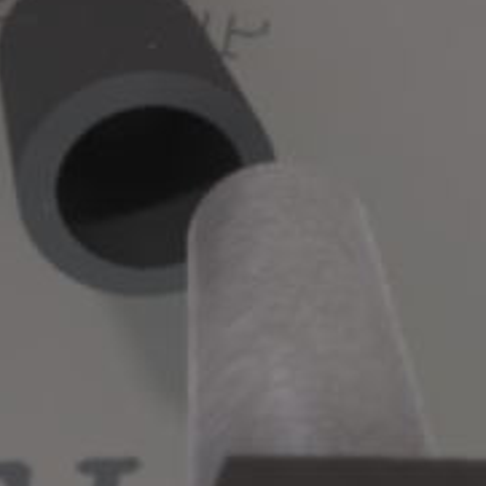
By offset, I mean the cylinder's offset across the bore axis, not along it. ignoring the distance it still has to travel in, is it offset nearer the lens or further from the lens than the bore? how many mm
further from the lens, 4 mm
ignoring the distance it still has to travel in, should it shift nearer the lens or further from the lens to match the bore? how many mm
nearer the lens, 4 mm
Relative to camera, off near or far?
Far
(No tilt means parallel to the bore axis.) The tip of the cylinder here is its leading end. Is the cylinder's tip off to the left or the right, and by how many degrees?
The right, 9.5°
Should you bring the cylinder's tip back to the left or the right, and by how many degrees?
The left, 9.5°
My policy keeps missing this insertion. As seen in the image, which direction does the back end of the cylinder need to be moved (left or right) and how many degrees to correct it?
Right, 9.5 degrees
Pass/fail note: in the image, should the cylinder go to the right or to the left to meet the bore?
To the left
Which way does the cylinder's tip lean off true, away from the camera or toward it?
Away
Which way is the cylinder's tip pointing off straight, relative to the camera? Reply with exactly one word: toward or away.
away
